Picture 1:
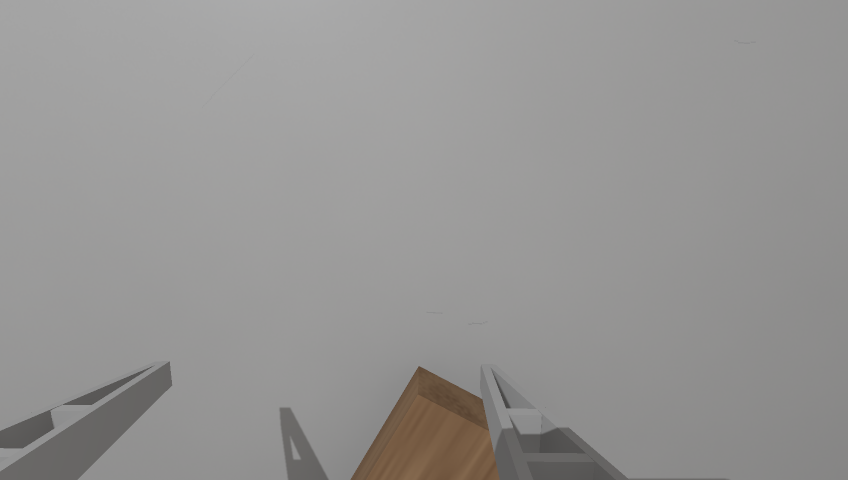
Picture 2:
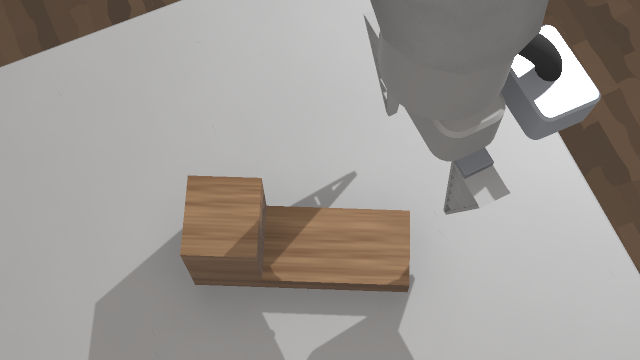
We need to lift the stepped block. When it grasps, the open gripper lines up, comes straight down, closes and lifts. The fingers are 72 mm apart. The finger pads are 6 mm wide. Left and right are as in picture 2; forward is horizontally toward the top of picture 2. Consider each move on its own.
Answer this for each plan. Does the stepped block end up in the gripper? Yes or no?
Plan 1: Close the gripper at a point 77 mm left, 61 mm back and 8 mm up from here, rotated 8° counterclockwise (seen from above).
No
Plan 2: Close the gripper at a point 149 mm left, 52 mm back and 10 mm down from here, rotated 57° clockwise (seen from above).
No
